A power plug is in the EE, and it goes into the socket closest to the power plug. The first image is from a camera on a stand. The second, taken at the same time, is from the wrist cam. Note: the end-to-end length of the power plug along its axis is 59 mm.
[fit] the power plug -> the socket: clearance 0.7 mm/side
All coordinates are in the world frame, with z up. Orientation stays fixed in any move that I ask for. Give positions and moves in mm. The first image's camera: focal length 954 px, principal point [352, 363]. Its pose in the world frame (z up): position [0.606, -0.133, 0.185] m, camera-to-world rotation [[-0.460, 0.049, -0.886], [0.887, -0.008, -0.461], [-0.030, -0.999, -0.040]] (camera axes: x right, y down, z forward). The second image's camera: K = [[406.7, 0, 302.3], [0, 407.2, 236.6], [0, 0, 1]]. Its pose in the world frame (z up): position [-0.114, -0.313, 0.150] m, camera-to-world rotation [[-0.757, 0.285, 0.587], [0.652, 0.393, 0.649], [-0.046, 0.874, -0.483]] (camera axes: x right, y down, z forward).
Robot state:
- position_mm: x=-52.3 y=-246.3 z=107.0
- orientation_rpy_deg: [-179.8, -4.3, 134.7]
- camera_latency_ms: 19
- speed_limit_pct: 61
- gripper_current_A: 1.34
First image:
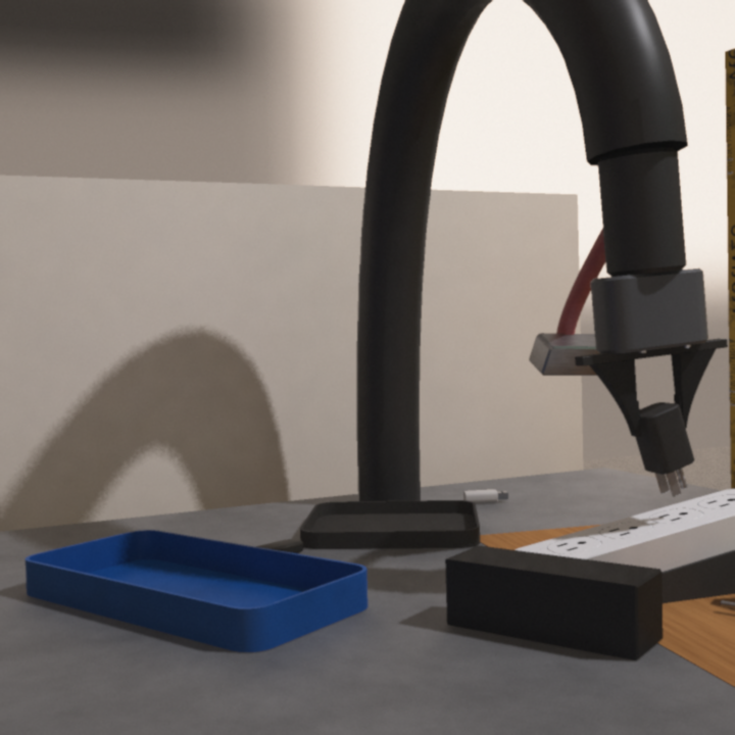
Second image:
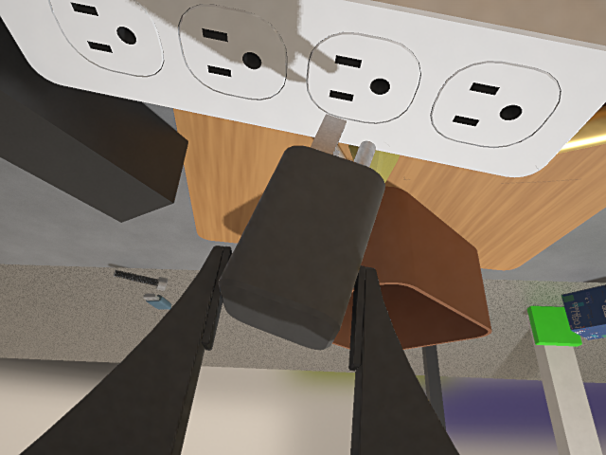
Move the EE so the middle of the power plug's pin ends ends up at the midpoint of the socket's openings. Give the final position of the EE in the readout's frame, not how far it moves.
x=-58.2 y=-248.2 z=88.9
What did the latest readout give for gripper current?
1.34 A
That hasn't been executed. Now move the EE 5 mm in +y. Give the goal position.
x=-52.3 y=-241.3 z=107.0
